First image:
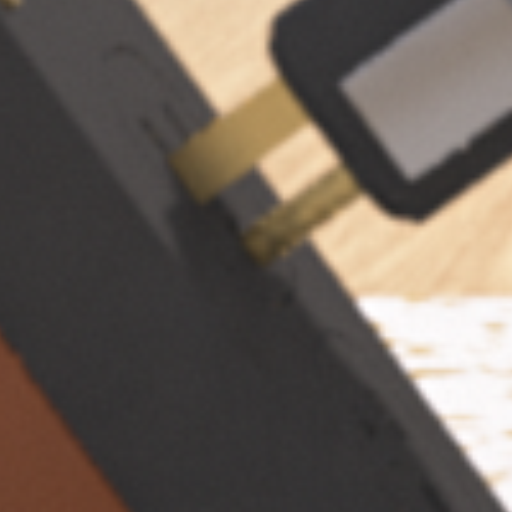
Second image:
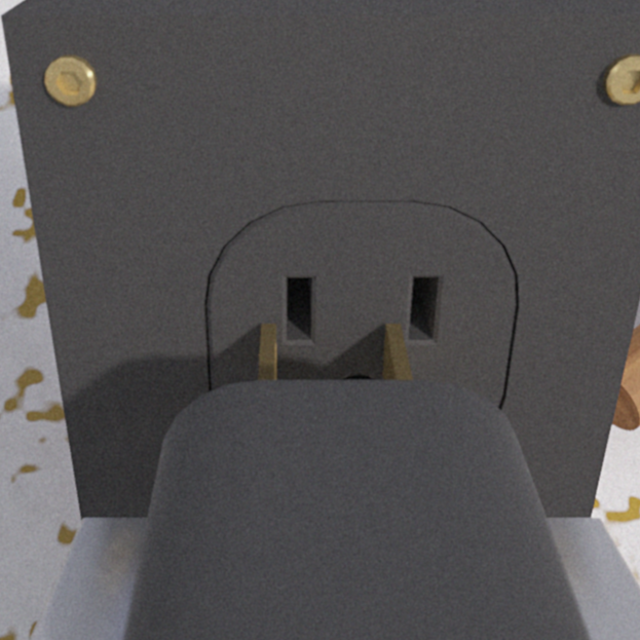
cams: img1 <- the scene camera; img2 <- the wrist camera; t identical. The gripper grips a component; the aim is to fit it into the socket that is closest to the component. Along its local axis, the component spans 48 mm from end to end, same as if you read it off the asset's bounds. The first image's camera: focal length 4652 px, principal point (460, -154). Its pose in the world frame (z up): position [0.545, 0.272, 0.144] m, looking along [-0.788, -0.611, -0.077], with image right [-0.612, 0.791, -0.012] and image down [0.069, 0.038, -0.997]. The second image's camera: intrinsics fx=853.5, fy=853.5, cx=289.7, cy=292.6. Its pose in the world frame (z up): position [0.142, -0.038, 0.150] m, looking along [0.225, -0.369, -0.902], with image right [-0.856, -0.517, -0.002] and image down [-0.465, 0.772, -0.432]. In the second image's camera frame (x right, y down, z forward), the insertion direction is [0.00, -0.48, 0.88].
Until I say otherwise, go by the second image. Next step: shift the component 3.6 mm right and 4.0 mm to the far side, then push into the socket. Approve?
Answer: No. That move goes the wrong way. Shift the component 3.6 mm right and 4.0 mm to the near side. Then push it straight in.

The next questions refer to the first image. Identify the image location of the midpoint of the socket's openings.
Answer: (200, 175)

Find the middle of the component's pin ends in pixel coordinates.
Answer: (219, 210)

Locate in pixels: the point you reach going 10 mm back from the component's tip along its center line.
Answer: (290, 159)

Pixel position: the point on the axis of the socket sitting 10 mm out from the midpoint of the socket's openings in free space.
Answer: (270, 124)

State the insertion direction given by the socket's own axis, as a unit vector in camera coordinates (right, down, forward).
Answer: [-0.80, 0.58, 0.14]

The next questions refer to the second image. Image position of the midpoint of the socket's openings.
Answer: (359, 353)

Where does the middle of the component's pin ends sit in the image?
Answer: (329, 388)

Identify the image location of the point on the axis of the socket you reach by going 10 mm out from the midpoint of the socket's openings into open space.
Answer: (367, 410)

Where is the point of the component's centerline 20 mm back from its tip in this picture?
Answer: (338, 522)

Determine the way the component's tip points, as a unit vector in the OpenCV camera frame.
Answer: [0.00, -0.48, 0.88]

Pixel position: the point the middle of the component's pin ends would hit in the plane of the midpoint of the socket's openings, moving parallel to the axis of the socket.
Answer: (329, 387)

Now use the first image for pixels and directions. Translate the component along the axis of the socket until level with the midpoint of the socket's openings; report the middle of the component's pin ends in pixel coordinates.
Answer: (218, 211)

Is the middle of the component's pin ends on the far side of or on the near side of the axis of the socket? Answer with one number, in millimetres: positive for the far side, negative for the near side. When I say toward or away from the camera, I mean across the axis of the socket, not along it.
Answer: -3.0

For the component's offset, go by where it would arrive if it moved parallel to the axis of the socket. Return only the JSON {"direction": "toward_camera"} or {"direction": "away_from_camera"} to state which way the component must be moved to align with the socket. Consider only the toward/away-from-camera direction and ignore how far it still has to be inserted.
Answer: {"direction": "away_from_camera"}
